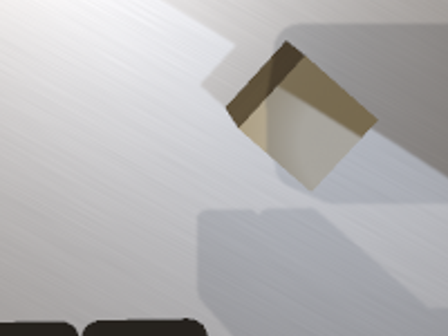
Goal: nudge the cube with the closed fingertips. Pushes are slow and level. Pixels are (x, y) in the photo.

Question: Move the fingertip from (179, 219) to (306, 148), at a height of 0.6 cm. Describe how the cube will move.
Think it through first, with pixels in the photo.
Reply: In the photo, it goes mostly right.
The center of mass is at (298, 113). Projected to the push's height, it's at (293, 107).
The push's line passes below the center of mass.
Pushing right, below the center of mass, turns it counterclockwise.
Answer: It slides, and turns counterclockwise by about 45° (seen from above).
